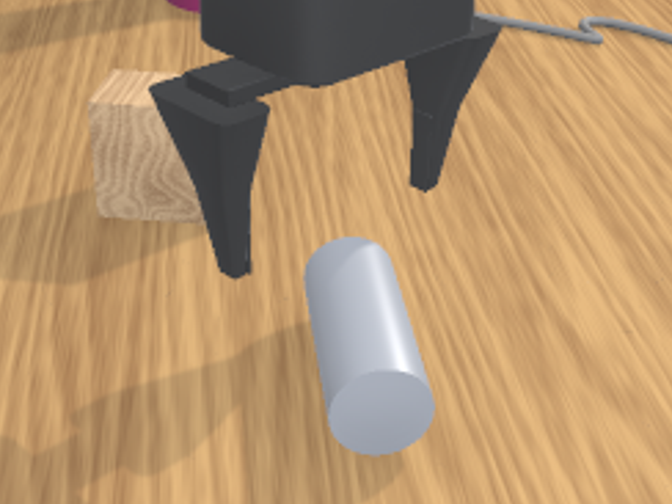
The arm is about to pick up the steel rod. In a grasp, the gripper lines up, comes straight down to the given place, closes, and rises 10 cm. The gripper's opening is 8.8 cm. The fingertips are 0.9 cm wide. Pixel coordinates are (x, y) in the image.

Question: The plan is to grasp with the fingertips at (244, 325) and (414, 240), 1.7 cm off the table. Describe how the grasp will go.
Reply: It slips out as the fingers close.
